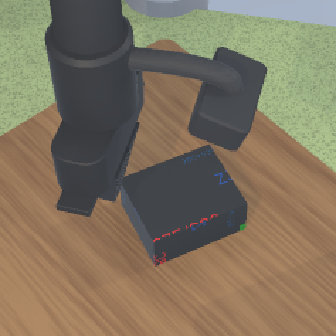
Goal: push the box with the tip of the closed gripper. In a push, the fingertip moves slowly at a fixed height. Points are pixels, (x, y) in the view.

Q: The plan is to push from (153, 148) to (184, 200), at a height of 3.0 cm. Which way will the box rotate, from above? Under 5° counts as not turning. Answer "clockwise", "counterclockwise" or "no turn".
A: no turn
